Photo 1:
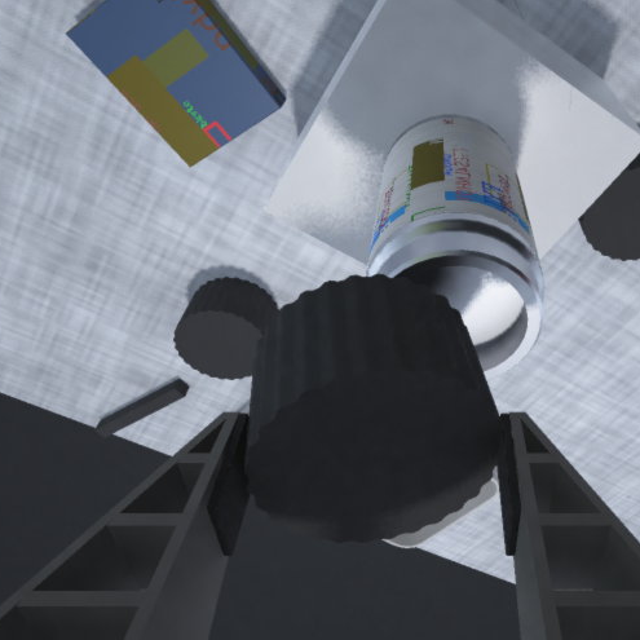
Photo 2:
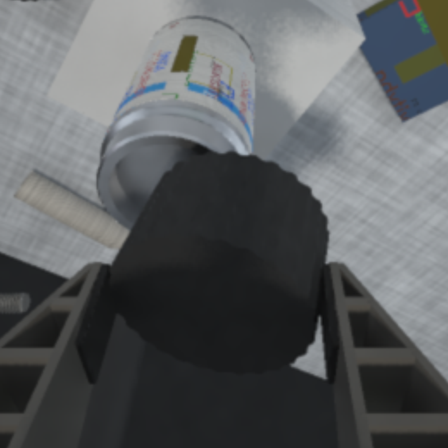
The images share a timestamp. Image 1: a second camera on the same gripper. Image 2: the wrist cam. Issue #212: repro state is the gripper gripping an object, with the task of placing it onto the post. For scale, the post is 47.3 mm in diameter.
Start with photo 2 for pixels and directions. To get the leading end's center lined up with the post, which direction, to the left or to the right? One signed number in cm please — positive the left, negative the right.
2.25
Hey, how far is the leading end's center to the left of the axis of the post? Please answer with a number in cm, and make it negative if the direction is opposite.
-2.25
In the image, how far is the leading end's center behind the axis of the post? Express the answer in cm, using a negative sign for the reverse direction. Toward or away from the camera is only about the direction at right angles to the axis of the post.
-0.46
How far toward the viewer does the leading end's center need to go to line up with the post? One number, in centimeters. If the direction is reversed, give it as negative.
-0.46
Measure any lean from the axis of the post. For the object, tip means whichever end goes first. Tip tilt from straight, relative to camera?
3° toward the camera.
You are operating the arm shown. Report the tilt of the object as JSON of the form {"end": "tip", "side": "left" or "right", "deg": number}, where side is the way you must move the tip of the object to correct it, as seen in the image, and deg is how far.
{"end": "tip", "side": "left", "deg": 11}
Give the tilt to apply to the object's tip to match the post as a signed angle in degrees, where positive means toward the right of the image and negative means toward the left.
-11°
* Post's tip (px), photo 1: (455, 324)
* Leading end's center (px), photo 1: (365, 362)
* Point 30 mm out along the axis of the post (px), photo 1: (459, 411)
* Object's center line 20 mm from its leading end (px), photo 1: (374, 424)
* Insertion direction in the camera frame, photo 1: [0.00, -0.55, 0.83]
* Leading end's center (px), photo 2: (239, 223)
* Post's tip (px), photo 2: (169, 193)
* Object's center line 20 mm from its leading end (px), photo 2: (221, 276)
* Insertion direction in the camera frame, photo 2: [0.00, -0.55, 0.83]
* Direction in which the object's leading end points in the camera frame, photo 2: [0.19, -0.55, 0.81]
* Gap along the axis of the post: 1.39 cm
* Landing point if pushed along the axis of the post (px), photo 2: (241, 192)
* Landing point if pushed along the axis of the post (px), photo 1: (370, 326)
